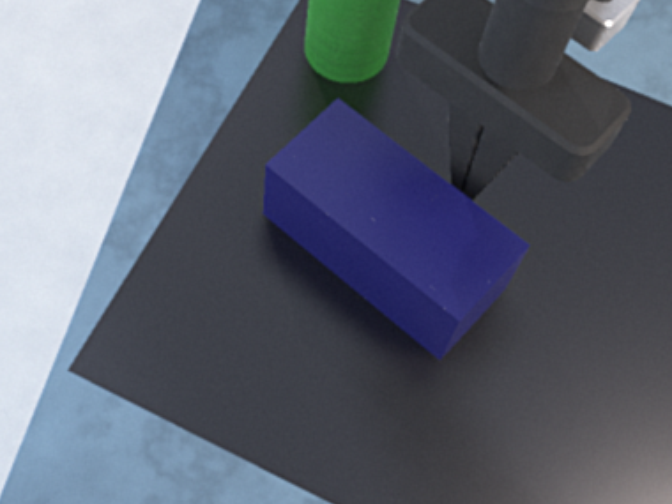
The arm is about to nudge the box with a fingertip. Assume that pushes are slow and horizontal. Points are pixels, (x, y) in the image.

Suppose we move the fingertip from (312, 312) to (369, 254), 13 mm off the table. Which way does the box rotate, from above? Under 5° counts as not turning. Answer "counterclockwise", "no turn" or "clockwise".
no turn
